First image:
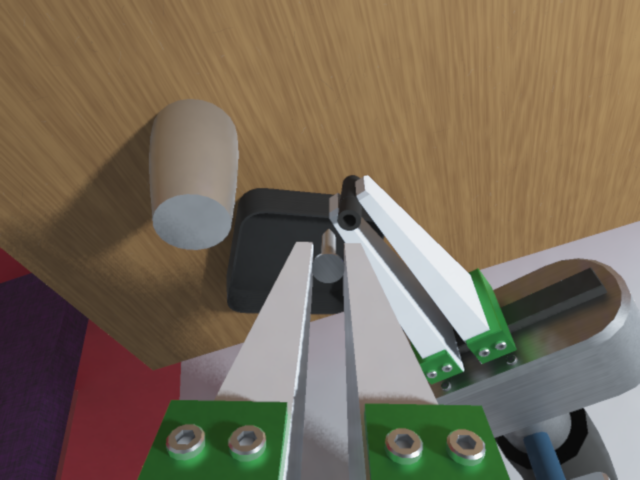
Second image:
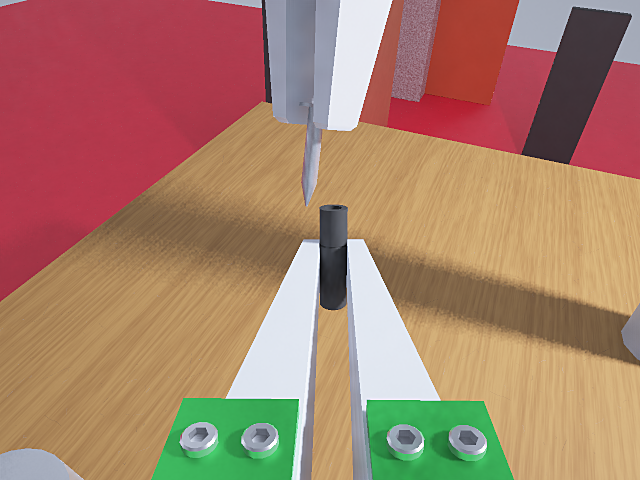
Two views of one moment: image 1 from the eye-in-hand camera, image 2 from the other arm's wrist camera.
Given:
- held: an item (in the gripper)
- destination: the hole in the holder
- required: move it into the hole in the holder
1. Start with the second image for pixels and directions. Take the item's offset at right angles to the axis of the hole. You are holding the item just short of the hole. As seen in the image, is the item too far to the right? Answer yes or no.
No
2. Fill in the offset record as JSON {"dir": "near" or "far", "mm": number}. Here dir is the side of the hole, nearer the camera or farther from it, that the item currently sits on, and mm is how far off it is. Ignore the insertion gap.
{"dir": "far", "mm": 1.5}
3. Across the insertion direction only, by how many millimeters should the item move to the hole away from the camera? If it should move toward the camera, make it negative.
-1.5 mm
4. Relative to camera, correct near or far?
Near
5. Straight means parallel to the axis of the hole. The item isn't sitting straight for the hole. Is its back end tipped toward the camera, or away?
Away
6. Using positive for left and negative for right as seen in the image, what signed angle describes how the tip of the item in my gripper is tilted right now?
7°
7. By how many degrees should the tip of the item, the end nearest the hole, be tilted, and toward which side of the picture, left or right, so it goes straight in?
7° to the right
